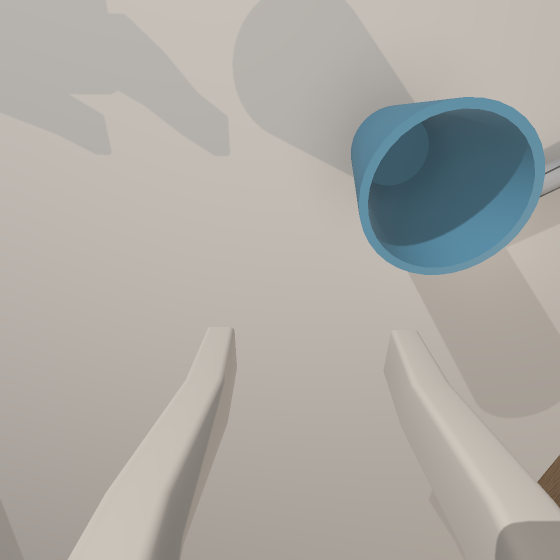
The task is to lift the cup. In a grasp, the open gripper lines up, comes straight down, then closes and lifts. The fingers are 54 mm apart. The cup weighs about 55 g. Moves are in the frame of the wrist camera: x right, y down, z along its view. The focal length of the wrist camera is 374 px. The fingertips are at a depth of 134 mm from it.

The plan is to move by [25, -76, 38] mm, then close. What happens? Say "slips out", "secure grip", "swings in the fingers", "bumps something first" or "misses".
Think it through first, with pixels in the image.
Open fingertips: [300, 168] and [418, 169]
Their height above the table: 54 mm
Way in: clear.
The fingers overlap it by 36 mm from their tips.
Width at the pads: 8 mm
Once gripped, the pads press on it about 10° from head-on.
Weight: about 55 g
Center of mass: [413, 167], 29 mm horizontally from the middle of where it's gripped
The pads can hold that.
Answer: secure grip

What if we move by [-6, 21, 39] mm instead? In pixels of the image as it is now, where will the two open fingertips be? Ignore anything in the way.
[233, 378] and [349, 381]
